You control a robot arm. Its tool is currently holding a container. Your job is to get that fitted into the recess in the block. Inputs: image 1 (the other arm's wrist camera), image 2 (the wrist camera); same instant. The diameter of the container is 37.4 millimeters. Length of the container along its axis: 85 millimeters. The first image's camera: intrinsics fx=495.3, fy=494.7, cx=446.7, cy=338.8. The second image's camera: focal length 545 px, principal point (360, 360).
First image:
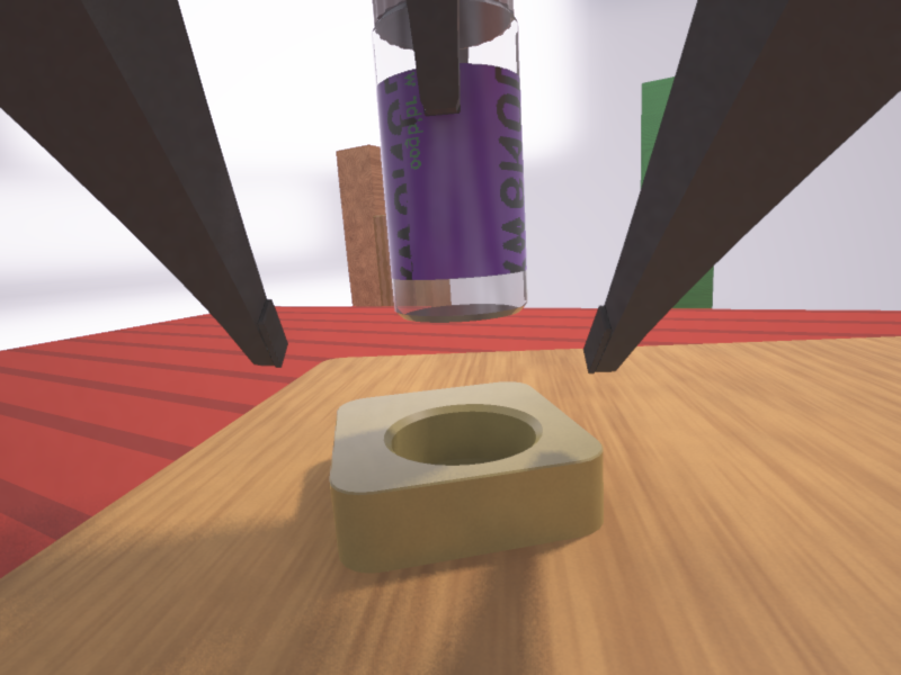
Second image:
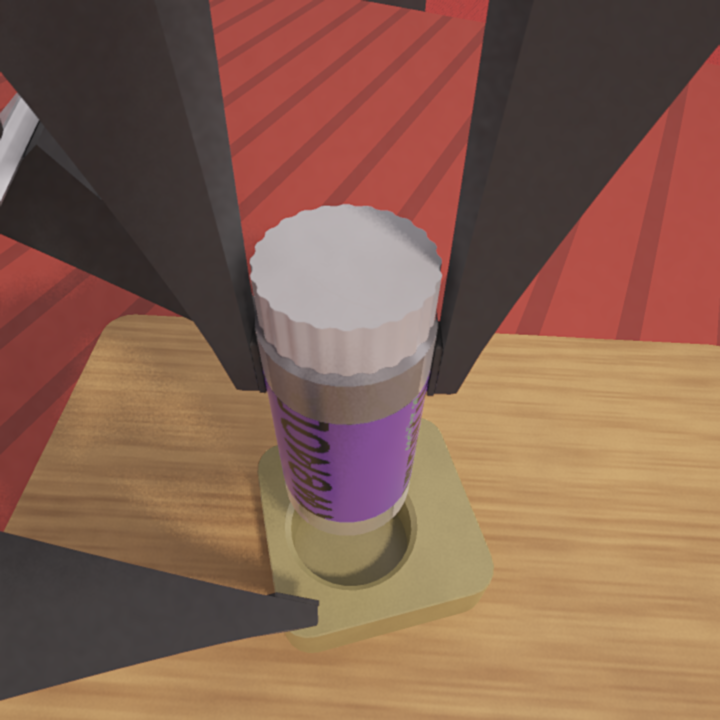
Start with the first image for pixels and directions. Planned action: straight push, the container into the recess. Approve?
Yes. It's lined up and straight, so guide it straight in.
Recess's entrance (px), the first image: (462, 430)
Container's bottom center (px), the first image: (461, 312)
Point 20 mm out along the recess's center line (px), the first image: (458, 365)
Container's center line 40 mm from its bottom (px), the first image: (452, 164)
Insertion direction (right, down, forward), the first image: [0.07, 0.98, 0.20]
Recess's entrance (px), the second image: (351, 521)
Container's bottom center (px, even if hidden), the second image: (347, 478)
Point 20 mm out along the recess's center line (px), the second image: (351, 496)
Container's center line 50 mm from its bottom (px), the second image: (347, 378)
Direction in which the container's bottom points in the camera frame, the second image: [-0.01, 0.64, 0.77]
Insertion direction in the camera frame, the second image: [-0.02, 0.64, 0.77]
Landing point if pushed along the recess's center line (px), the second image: (347, 526)
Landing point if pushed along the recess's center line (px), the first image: (468, 431)
